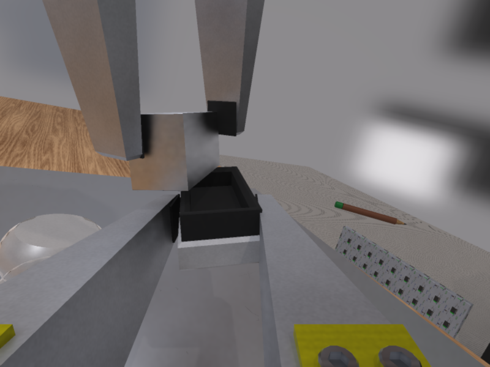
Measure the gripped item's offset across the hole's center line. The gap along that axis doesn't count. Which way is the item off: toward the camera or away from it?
Away from the camera, 3.2 mm.
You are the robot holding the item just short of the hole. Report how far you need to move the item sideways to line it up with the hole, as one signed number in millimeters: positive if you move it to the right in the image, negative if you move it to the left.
+14.1 mm
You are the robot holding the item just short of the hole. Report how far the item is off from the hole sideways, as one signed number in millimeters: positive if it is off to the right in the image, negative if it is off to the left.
-14.1 mm
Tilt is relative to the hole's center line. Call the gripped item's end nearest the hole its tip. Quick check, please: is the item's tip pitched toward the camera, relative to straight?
Yes
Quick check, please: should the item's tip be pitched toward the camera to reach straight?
No
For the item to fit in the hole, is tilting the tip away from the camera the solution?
Yes
